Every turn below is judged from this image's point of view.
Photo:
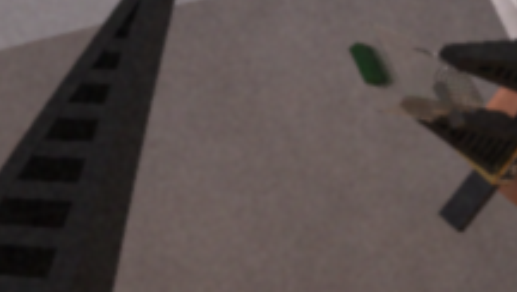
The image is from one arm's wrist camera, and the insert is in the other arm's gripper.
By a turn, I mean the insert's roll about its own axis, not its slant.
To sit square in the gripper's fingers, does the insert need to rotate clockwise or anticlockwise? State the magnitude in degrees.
Anticlockwise, 20°
